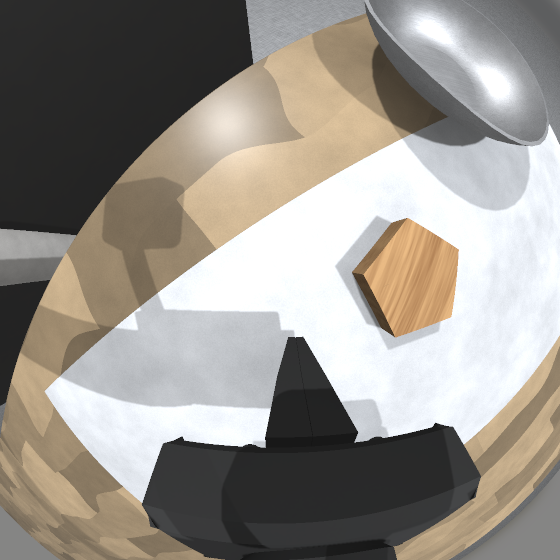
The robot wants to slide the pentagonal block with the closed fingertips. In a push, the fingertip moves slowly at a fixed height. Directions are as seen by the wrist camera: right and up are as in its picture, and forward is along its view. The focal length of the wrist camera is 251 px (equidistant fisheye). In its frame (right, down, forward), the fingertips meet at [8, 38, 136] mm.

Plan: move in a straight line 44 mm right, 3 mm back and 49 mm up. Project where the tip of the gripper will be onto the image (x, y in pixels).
[374, 260]

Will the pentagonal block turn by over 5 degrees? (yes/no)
yes
